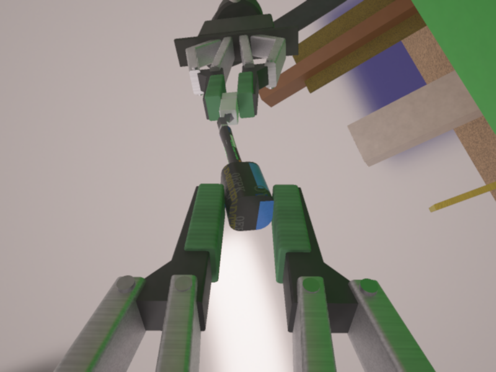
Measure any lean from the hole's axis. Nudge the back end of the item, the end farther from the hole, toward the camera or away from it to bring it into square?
Away from it
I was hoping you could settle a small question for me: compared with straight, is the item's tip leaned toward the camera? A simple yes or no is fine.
No
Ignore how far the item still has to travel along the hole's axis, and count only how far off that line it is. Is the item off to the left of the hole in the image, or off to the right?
It's off to the left.
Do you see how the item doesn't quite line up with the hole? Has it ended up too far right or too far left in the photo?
It's ended up too far left.
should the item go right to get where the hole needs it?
yes
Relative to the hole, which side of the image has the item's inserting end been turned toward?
Left
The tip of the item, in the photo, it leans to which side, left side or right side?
left
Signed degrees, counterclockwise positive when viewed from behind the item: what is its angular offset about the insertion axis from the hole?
-12
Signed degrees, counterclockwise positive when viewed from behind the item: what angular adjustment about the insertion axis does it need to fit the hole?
+12
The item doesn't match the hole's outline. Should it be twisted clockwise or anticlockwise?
anticlockwise
